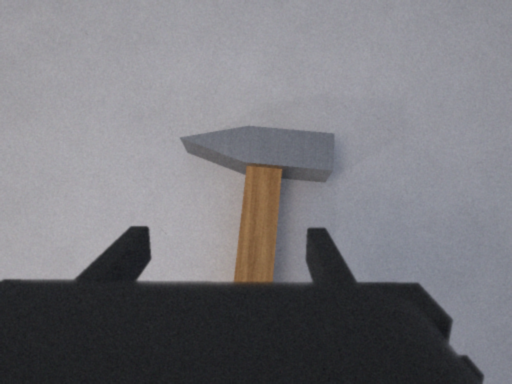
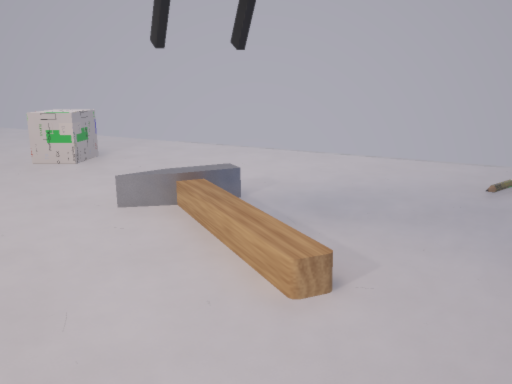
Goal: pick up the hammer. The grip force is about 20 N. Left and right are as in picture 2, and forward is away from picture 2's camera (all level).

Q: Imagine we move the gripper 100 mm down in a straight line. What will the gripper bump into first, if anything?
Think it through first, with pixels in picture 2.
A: Path of the gripper's tip: (198, 45) to (203, 174)
Height above the table: 141 mm to 42 mm
Nothing is in the way.
Answer: Nothing
